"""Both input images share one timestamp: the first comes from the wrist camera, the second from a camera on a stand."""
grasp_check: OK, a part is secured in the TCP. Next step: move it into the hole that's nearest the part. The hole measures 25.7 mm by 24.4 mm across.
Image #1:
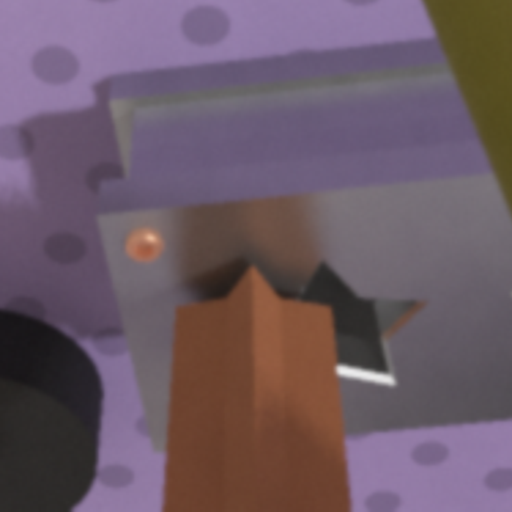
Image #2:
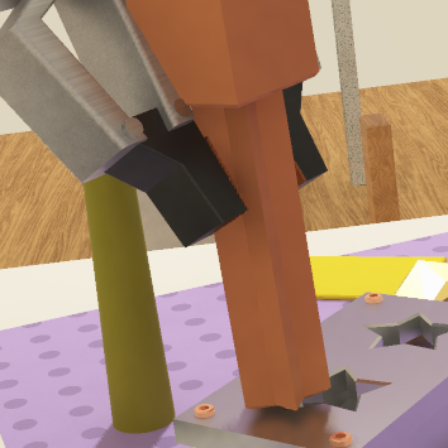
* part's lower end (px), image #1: (253, 319)
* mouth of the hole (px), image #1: (330, 334)
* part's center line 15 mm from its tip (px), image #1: (255, 420)
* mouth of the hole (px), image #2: (332, 389)
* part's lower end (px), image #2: (285, 395)
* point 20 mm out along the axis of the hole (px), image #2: (323, 311)
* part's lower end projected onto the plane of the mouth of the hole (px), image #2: (286, 402)
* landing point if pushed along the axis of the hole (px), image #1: (252, 309)

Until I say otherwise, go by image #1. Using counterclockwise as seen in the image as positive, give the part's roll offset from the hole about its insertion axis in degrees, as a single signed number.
-5.6

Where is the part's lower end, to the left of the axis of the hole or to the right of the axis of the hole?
left

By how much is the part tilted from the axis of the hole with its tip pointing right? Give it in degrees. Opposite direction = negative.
2.3

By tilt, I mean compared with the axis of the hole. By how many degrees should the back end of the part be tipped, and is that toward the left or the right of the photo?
2.3°, toward the right.

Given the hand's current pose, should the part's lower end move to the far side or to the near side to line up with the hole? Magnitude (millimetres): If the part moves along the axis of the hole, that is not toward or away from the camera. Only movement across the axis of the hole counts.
6.2 mm to the far side

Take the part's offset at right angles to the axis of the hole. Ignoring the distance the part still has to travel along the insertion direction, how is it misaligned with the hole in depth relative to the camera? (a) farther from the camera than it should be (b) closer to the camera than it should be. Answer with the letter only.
b

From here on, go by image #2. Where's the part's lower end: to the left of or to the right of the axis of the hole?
left

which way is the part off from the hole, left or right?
left
